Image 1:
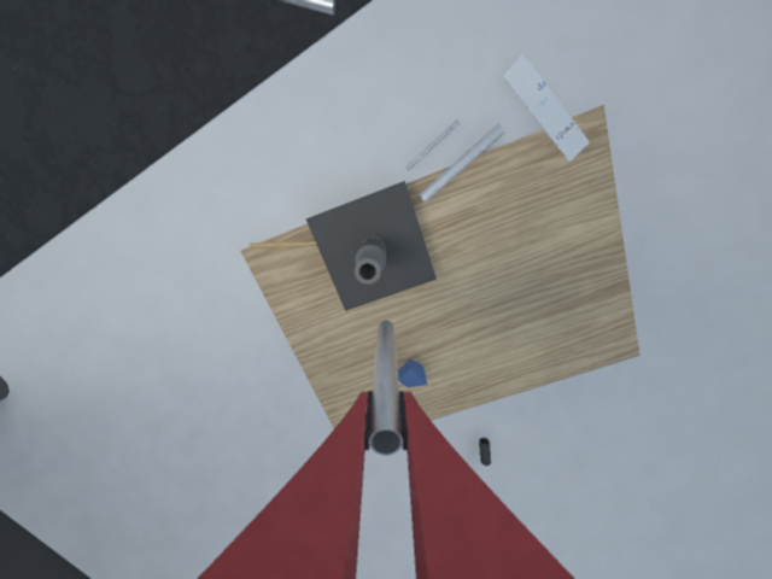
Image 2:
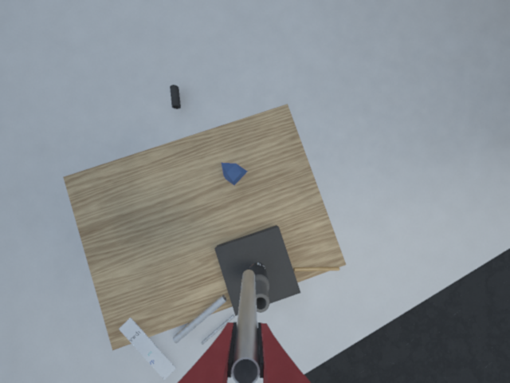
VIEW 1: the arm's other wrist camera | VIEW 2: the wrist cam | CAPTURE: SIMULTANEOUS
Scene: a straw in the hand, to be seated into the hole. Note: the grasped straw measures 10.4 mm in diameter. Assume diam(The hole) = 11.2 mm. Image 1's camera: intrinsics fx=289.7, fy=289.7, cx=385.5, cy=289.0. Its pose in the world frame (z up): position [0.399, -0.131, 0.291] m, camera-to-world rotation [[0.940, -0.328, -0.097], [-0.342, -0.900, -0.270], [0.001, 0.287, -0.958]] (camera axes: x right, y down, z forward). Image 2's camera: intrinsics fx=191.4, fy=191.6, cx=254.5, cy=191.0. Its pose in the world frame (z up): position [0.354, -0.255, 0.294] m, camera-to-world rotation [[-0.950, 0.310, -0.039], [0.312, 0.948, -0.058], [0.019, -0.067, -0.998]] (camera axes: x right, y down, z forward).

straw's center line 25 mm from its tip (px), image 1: (386, 347)
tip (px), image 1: (386, 328)
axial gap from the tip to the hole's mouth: 19 mm
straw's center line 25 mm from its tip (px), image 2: (248, 290)

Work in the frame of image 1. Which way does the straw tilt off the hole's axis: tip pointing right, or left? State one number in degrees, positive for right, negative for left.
0
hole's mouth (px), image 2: (260, 303)

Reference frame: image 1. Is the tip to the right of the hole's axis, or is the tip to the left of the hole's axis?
right

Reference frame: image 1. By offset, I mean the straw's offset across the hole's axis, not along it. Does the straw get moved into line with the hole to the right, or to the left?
left

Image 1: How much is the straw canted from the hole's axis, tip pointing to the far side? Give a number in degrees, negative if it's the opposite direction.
1
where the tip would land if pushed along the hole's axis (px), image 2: (248, 268)

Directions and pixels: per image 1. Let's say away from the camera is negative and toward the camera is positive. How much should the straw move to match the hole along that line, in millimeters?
+30 mm

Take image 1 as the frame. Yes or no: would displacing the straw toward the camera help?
Yes
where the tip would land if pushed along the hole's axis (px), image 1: (386, 316)
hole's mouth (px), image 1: (367, 271)
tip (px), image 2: (248, 276)
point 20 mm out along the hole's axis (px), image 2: (261, 315)
